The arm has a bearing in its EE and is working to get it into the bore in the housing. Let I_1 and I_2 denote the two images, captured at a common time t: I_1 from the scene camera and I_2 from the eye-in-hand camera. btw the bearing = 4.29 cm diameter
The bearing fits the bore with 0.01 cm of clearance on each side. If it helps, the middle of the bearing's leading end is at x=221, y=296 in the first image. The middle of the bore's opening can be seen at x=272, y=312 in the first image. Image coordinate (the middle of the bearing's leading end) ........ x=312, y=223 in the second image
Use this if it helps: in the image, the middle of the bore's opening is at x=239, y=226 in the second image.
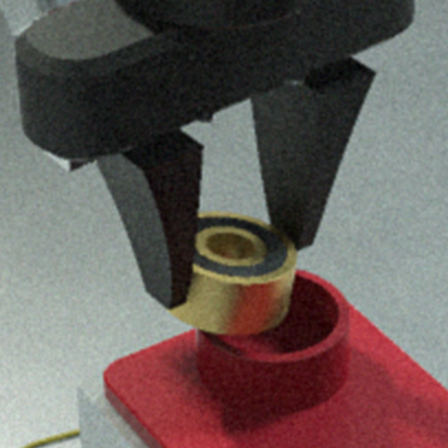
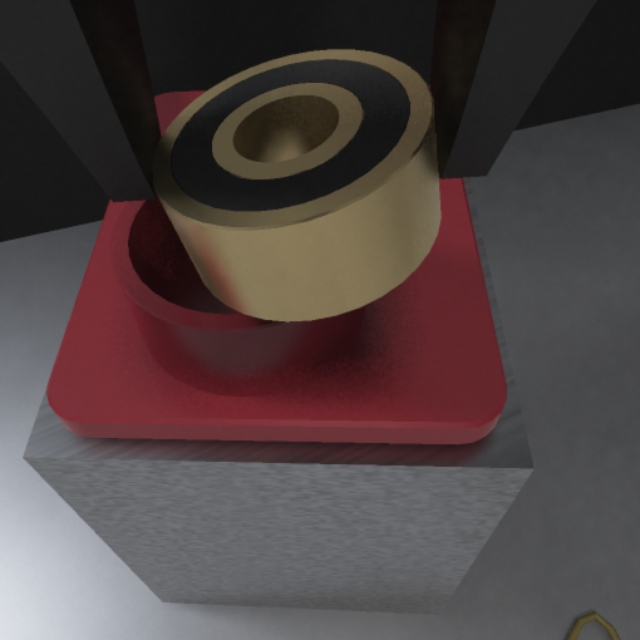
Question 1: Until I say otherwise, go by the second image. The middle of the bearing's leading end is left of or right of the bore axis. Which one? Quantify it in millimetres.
Right, 13 mm
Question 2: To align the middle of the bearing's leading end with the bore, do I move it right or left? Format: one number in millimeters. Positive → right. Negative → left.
-13
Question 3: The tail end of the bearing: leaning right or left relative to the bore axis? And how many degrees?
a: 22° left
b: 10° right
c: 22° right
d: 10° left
d
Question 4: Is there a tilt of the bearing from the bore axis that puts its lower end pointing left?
No
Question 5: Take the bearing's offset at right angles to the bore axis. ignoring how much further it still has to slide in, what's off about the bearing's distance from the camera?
it's too close
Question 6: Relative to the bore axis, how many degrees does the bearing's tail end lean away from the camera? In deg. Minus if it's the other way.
2
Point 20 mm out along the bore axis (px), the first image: x=272, y=262
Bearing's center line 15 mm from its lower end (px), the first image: x=228, y=257
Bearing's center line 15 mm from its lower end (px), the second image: x=292, y=152
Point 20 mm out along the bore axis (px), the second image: x=224, y=138
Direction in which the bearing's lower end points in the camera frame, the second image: [0.26, 0.62, 0.74]
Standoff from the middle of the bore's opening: 8 mm
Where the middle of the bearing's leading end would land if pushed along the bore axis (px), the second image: x=313, y=253
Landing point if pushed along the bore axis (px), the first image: x=222, y=315
